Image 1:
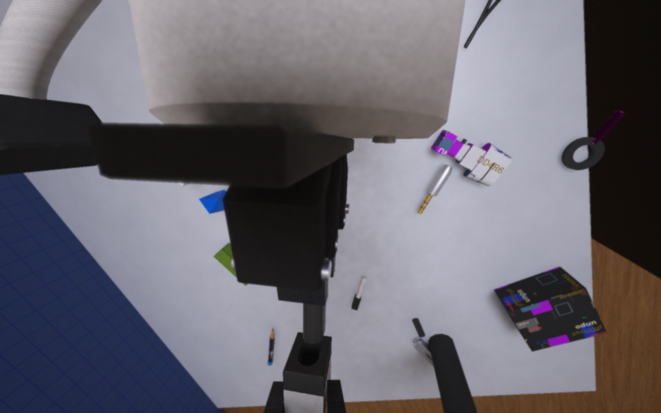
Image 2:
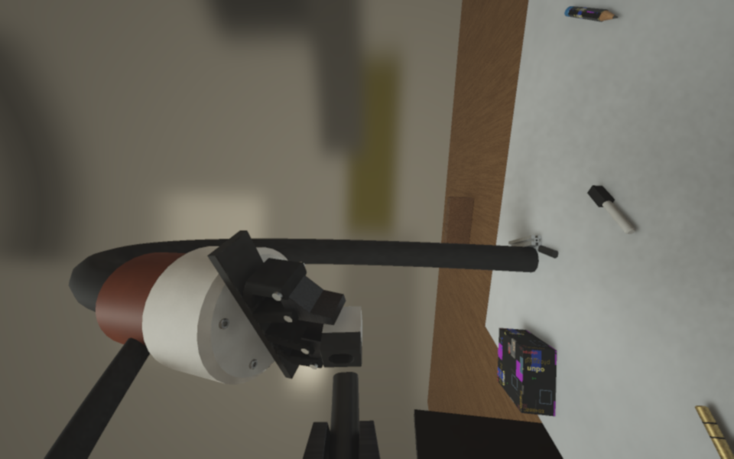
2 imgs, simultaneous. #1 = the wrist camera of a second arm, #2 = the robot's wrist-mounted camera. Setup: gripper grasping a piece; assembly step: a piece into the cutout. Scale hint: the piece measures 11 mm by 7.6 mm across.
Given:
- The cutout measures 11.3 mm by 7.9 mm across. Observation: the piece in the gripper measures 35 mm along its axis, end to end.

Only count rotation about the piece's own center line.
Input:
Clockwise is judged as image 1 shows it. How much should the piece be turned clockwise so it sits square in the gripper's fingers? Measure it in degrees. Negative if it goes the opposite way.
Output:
-3
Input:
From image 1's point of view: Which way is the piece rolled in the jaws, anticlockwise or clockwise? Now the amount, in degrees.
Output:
3° clockwise
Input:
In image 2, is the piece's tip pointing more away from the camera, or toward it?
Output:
Away
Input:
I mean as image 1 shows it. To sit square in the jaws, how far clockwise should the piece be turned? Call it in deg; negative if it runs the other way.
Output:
-3
